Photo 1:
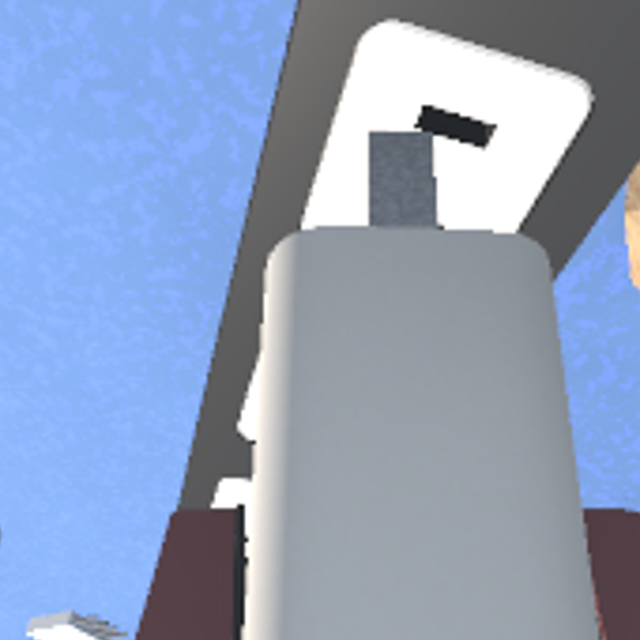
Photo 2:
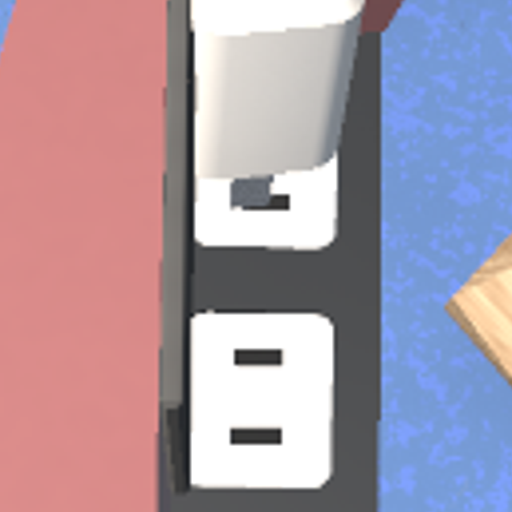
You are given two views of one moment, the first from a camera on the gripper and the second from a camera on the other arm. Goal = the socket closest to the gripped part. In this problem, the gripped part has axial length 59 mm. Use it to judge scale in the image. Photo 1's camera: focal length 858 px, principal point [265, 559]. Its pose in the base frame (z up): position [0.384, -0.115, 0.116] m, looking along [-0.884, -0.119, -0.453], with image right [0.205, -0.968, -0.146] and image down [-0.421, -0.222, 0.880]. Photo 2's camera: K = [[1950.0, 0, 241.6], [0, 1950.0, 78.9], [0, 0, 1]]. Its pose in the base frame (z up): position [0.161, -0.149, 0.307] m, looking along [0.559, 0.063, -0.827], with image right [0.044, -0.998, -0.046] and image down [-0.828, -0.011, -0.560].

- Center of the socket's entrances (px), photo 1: [430, 179]
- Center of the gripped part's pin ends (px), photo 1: [391, 188]
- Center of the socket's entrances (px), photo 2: [267, 168]
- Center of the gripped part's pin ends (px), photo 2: [242, 170]
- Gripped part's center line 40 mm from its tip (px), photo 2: [258, 26]
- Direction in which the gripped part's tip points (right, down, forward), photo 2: [-0.06, 0.56, 0.83]
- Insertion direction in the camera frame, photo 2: [0.05, 0.56, 0.83]
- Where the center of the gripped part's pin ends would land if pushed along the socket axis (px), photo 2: [243, 175]
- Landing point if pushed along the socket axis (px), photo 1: [392, 179]
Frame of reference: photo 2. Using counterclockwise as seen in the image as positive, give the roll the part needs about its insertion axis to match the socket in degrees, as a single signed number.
-12.0
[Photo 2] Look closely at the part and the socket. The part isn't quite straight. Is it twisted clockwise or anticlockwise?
anticlockwise
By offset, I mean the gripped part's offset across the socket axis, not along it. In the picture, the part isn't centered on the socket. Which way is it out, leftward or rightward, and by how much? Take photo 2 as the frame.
Leftward, 3.9 mm
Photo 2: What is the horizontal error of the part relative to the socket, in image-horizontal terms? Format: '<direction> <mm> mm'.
left 3.9 mm
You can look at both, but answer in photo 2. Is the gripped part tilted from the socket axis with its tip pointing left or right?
Left
